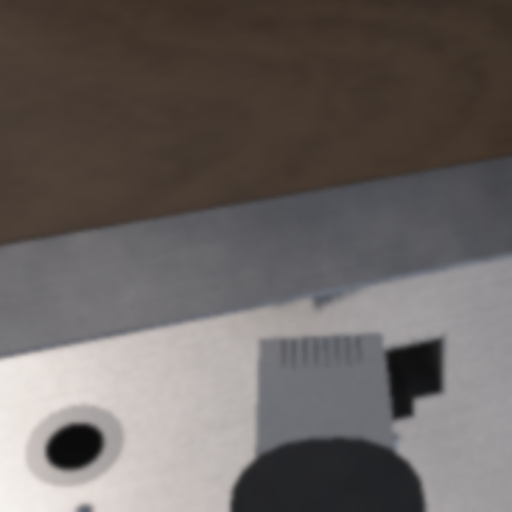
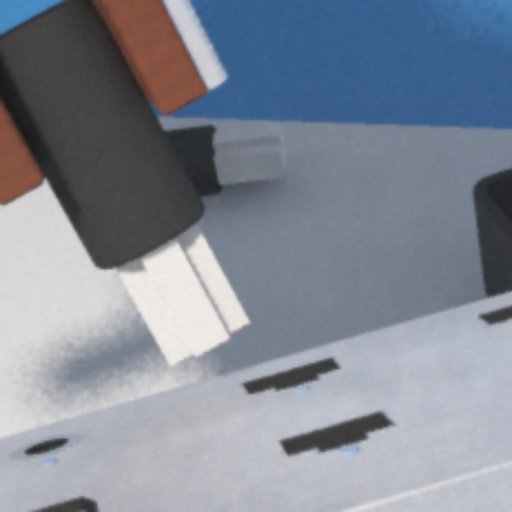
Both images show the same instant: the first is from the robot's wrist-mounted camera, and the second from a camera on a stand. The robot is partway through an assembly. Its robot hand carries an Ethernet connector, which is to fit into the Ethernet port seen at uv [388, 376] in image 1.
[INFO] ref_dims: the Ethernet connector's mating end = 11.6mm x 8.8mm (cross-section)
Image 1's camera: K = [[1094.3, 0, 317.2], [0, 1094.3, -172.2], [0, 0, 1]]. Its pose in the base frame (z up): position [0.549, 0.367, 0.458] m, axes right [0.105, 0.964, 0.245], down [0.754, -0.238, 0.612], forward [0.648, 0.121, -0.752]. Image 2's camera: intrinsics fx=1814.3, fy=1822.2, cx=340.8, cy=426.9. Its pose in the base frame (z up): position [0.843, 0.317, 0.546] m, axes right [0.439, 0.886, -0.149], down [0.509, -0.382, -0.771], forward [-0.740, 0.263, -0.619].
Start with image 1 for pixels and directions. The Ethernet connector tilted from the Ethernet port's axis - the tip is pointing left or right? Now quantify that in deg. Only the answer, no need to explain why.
right, 13.2°

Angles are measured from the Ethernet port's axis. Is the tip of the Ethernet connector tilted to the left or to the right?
The tip is tilted to the right.

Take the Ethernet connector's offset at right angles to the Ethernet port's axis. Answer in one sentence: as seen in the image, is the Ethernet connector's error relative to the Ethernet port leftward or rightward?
Its error is leftward.

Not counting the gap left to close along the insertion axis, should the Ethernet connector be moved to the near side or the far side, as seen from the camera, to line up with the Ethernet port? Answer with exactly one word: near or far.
far
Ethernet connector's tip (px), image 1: (321, 361)
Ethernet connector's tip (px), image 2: (207, 340)
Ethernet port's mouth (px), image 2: (291, 376)
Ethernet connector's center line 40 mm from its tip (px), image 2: (54, 63)
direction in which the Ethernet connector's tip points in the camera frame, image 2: [0.45, 0.84, 0.31]
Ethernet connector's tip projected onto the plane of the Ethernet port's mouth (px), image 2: (218, 380)
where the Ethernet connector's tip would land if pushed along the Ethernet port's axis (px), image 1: (307, 322)

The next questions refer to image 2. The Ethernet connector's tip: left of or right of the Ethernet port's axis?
left

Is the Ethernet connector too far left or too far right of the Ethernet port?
left
